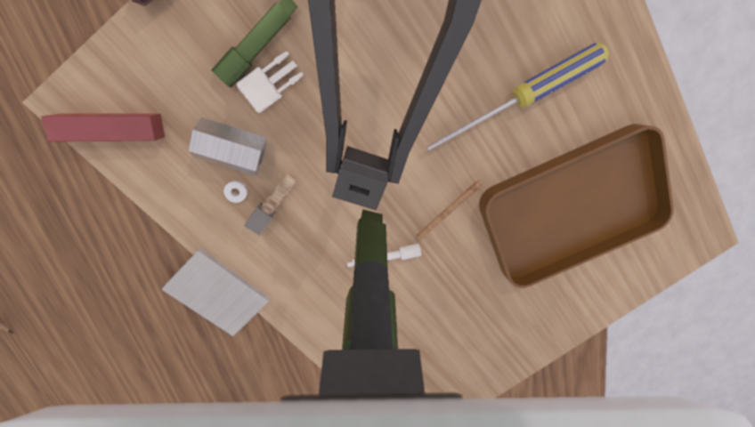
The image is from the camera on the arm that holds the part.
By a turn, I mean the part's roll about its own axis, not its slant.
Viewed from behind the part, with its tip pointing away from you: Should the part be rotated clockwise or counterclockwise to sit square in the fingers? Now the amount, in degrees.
17° counterclockwise
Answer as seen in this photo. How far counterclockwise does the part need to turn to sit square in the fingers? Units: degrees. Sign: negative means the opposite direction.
17
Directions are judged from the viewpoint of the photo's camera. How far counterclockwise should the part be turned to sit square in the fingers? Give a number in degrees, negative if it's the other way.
17
